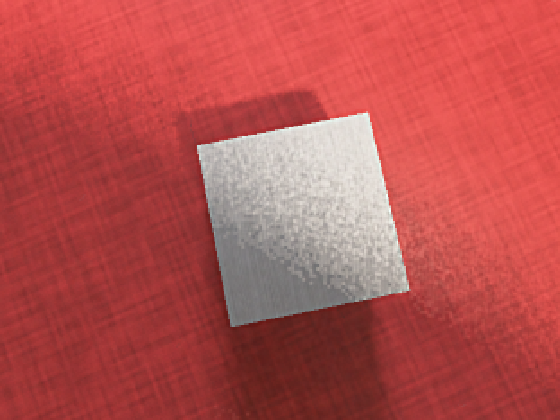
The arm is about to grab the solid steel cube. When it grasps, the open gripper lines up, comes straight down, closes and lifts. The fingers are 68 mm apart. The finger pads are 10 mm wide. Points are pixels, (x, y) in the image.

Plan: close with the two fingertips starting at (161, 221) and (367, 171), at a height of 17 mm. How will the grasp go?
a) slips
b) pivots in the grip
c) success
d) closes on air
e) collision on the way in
c
